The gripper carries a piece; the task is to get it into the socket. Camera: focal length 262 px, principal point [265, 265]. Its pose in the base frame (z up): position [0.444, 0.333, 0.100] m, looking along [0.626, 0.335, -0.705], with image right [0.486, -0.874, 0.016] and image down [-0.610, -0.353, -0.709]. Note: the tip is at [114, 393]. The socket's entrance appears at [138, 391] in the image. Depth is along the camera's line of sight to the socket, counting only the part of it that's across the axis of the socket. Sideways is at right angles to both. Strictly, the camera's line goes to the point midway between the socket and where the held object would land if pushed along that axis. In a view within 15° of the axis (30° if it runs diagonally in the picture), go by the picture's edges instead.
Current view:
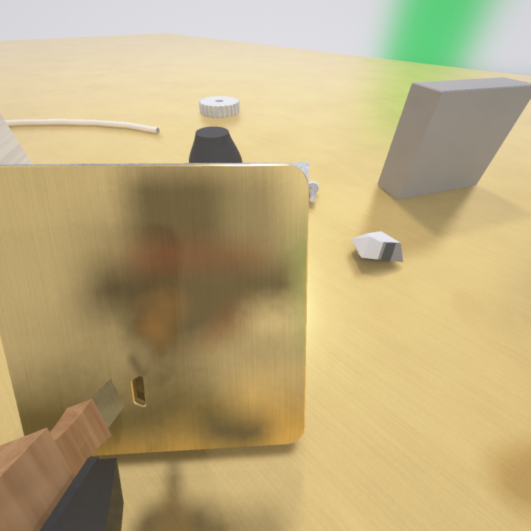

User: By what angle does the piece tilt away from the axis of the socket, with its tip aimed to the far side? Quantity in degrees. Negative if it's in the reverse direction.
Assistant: 3
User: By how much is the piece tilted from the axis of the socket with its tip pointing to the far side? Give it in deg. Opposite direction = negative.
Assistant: 3
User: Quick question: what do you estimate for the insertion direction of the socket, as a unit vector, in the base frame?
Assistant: [0.71, 0.45, -0.55]
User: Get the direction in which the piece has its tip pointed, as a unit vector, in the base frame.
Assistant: [0.68, 0.41, -0.61]
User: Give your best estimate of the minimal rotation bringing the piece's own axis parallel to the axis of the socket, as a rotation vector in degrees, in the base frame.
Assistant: [3, -3, 1]
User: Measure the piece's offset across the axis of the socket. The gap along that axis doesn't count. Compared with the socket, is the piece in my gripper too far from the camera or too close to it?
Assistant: It's too close to the camera.
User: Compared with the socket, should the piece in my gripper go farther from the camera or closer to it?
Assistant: It should go farther from the camera.
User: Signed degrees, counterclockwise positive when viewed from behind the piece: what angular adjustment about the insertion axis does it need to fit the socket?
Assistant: -20
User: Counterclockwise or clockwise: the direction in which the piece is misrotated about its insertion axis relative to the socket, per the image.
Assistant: counterclockwise
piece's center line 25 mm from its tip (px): [26, 494]
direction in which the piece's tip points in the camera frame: [-0.03, -0.13, 0.99]
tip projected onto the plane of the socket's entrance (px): [125, 378]
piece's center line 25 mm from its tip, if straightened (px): [31, 504]
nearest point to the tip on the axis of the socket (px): [128, 407]
